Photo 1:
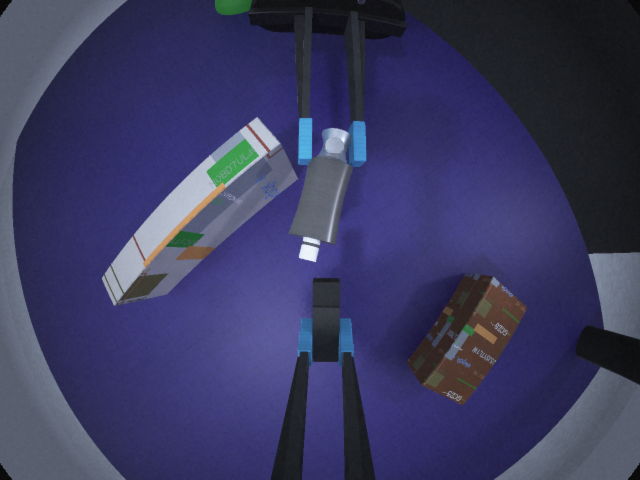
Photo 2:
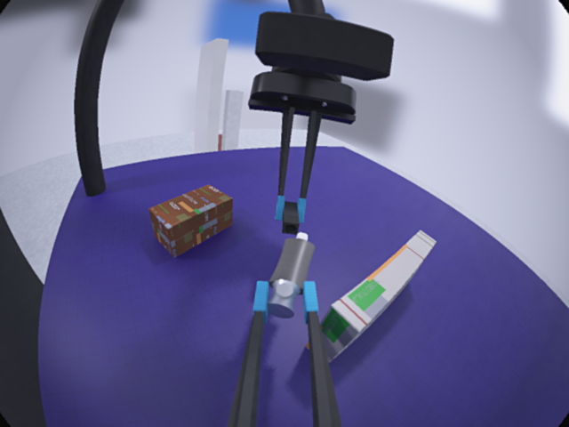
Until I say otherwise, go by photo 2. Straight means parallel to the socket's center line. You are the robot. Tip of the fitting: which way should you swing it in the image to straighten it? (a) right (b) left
b

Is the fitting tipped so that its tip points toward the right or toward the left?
Its tip points toward the right.

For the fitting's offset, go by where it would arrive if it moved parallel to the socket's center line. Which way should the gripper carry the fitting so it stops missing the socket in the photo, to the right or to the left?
It should carry it to the left.

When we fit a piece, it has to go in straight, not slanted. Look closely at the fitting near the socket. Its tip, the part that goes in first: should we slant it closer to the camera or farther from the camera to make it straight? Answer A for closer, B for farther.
B

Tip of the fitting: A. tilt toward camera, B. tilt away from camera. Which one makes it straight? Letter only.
B

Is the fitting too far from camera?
Yes

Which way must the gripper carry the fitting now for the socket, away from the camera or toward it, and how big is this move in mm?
Toward the camera, 1 mm.
